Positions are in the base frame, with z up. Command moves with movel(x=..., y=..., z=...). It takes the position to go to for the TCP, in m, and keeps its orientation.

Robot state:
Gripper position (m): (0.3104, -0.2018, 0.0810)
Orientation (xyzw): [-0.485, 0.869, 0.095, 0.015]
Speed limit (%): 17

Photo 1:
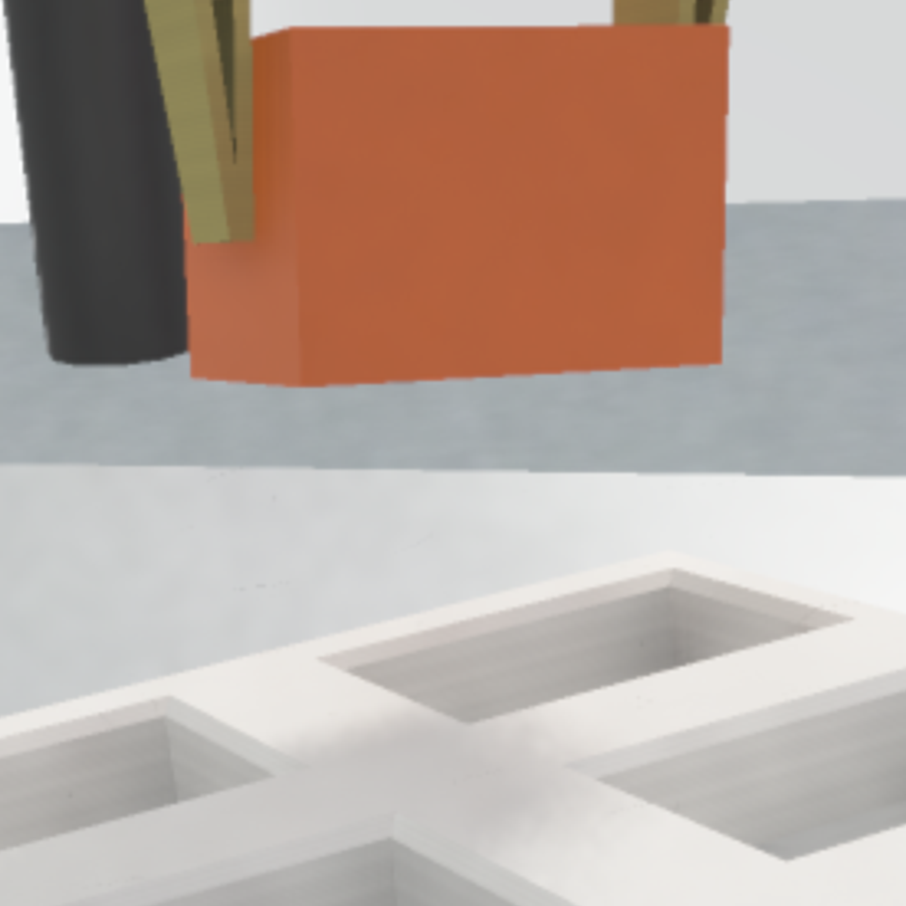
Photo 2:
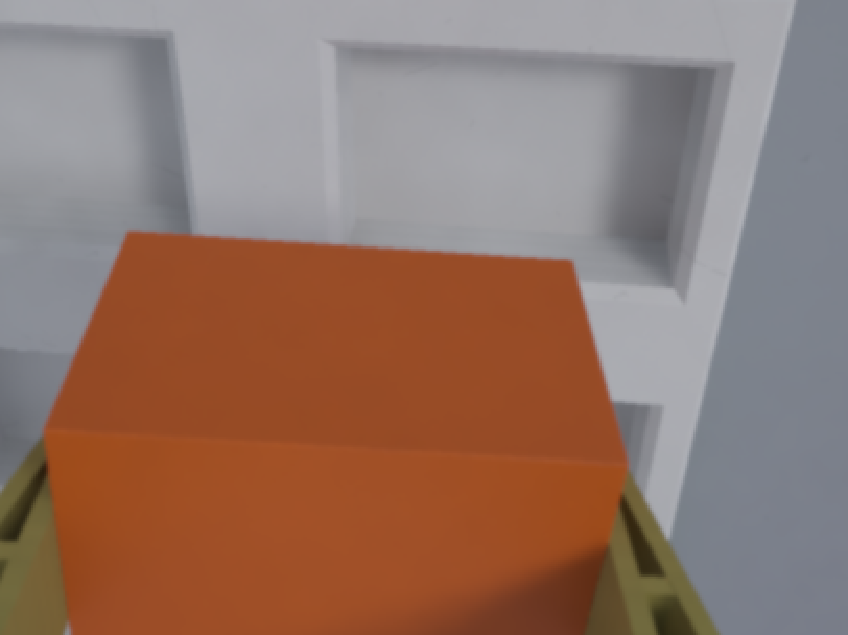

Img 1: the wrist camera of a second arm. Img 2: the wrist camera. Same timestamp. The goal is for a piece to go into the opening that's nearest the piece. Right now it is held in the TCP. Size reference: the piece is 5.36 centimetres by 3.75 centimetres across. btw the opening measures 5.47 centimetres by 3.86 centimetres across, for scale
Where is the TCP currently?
(0.3104, -0.2018, 0.0810)
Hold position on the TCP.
movel(x=0.3104, y=-0.2018, z=0.0810)
